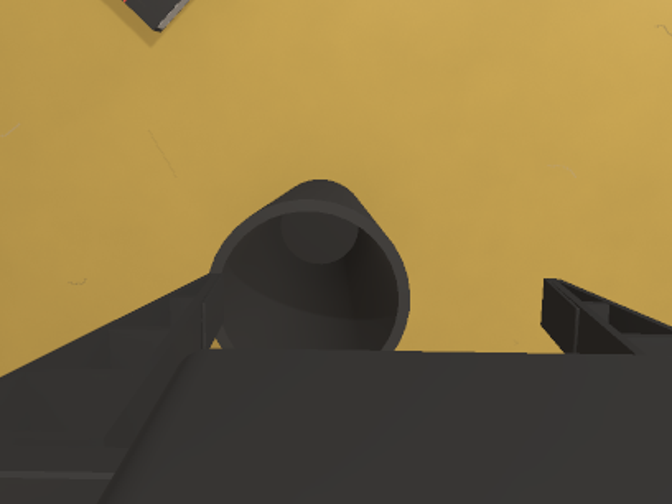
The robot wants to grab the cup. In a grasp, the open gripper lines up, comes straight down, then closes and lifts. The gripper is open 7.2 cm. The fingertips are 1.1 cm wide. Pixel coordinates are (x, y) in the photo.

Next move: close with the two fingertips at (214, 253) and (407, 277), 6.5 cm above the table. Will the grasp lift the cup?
Yes
